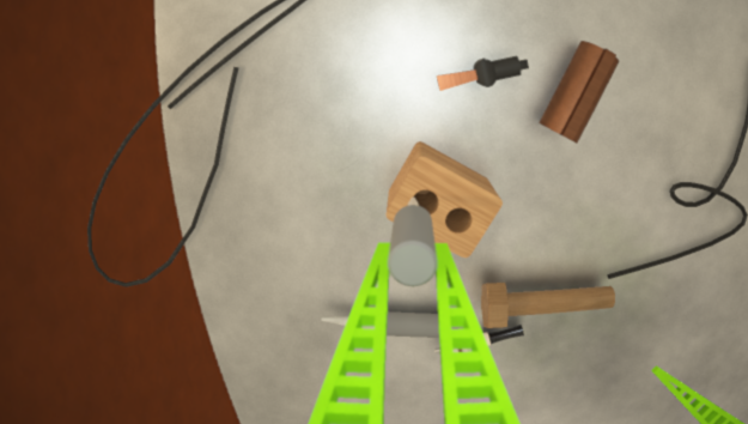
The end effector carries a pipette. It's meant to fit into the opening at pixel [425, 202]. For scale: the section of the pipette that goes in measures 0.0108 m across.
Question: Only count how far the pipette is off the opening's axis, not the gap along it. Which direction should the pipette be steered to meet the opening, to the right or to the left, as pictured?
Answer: It should be steered to the right.
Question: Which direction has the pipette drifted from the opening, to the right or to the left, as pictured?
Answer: It has drifted to the left.
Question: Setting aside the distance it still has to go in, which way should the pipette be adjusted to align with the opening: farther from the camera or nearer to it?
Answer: Farther
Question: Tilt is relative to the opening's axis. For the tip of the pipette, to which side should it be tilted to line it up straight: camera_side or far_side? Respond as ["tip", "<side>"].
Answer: ["tip", "camera_side"]
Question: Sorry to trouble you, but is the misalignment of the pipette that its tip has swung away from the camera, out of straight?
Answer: Yes
